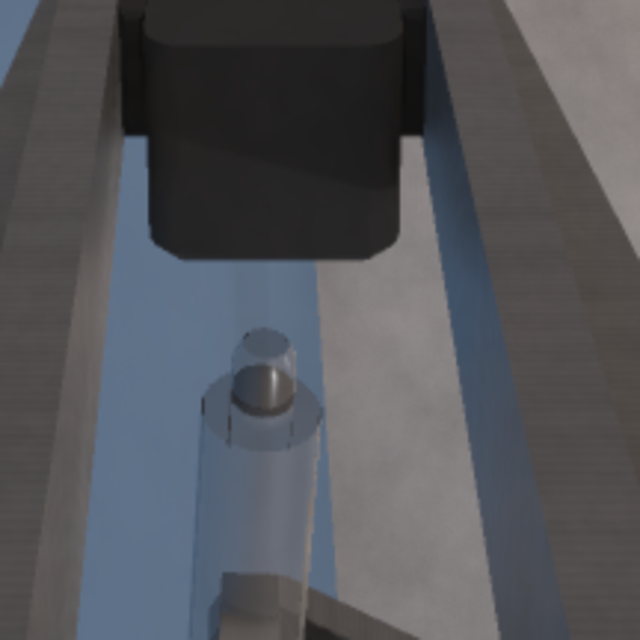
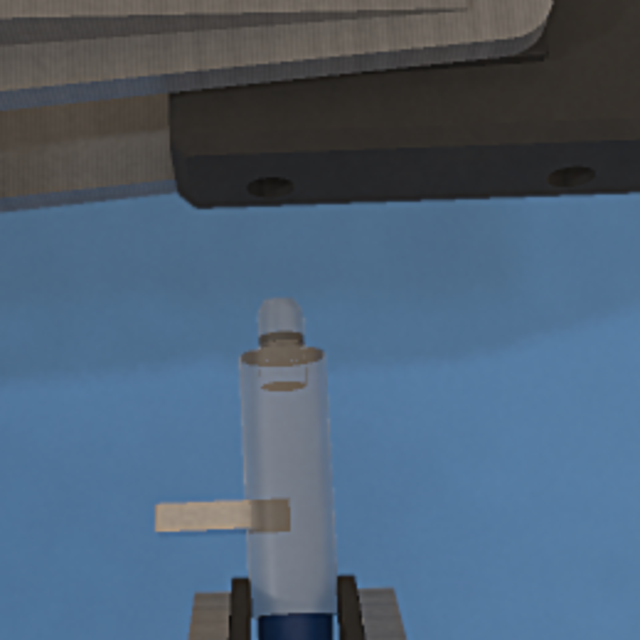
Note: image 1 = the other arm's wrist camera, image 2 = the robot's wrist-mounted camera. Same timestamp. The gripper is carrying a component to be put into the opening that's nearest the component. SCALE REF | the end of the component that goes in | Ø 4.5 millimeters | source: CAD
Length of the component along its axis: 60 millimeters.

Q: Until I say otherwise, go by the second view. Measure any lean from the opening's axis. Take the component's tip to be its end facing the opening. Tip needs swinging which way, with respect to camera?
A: Away from the camera.
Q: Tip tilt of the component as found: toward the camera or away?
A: As found, the tip is tilted 4° toward the camera.
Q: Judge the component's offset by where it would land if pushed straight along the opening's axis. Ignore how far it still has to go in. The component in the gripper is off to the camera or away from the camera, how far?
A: To the camera, 1 mm.
